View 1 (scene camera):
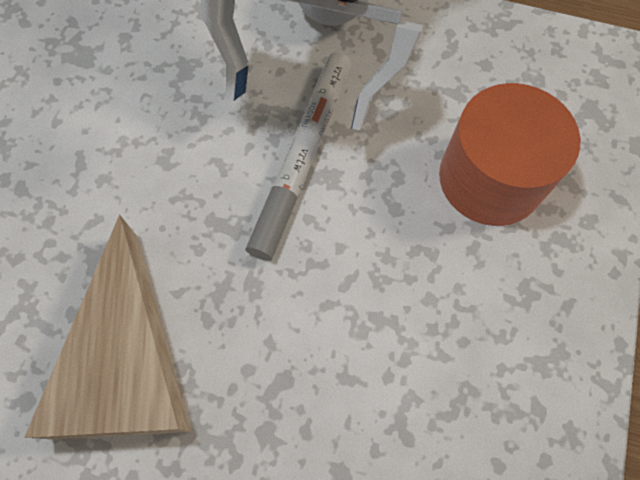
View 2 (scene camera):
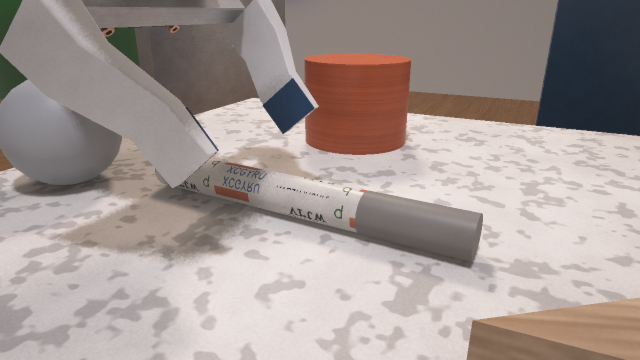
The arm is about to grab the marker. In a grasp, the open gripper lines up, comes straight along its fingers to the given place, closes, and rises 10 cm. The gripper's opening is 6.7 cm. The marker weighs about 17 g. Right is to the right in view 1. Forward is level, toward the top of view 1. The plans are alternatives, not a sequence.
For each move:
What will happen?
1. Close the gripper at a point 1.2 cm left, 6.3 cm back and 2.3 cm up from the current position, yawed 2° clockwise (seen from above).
The fingers miss it, and close on air.
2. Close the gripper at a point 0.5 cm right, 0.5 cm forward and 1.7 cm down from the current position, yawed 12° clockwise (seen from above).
It's held firmly, and lifts cleanly.
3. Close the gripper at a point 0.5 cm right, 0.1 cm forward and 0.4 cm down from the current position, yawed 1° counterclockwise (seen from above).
The fingers miss it, and close on air.
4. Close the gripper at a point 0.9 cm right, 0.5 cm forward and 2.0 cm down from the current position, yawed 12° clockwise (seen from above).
It's held firmly, and lifts cleanly.
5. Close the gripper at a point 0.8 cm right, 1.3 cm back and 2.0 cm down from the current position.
It's held firmly, and lifts cleanly.
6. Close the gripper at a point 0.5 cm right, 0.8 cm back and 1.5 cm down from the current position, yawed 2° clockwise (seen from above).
It's held firmly, and lifts cleanly.
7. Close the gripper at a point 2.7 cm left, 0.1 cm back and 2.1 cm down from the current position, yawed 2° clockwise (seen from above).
A finger hits the marker on the way in.
